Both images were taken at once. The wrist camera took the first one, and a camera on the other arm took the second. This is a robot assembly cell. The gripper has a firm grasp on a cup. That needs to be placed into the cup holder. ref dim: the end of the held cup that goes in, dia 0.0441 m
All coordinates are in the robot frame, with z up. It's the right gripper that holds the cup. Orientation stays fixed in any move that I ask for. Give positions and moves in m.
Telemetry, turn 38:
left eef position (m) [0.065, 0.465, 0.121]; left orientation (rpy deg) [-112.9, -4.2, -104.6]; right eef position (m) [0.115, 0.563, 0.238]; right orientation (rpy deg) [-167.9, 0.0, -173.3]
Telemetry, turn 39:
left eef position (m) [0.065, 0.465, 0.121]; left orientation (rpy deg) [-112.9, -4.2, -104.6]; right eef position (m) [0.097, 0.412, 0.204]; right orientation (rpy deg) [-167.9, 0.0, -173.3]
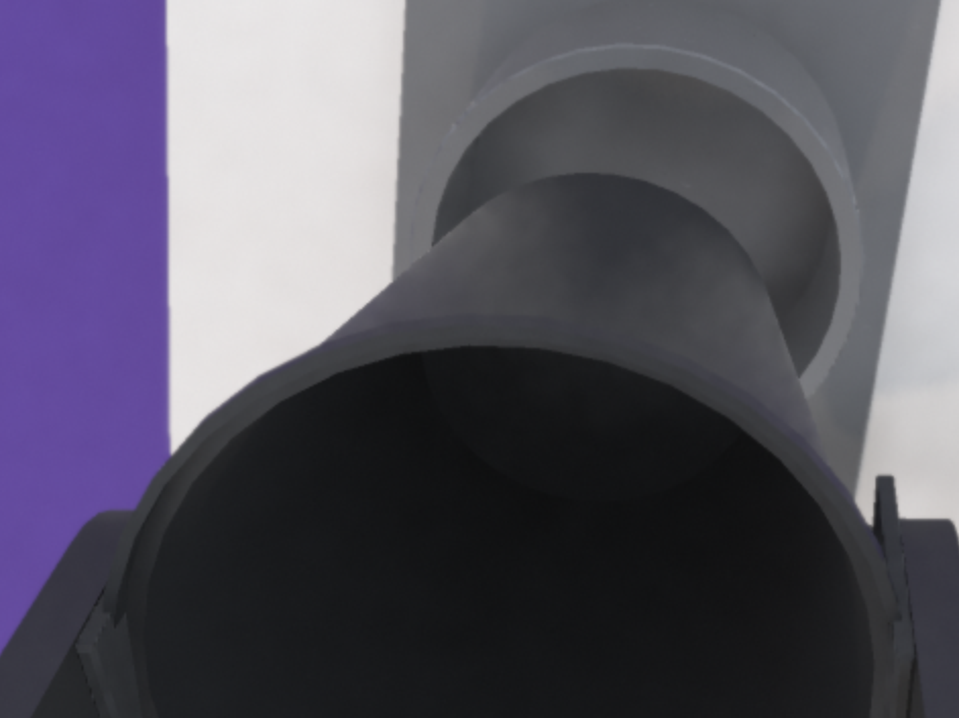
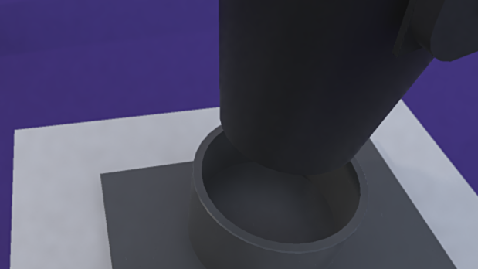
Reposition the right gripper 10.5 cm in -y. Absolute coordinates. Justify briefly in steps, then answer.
Now at [0.097, 0.412, 0.204]
Move by [0.000, -0.105, 0.000]
x: 0.097 + 0.000 = 0.097
y: 0.412 - 0.105 = 0.307
z: 0.204 + 0.000 = 0.204
Answer: [0.097, 0.307, 0.204]
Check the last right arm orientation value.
[-167.9, 0.0, -173.3]
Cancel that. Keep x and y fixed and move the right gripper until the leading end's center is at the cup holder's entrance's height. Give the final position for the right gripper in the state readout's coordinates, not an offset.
[0.097, 0.412, 0.181]
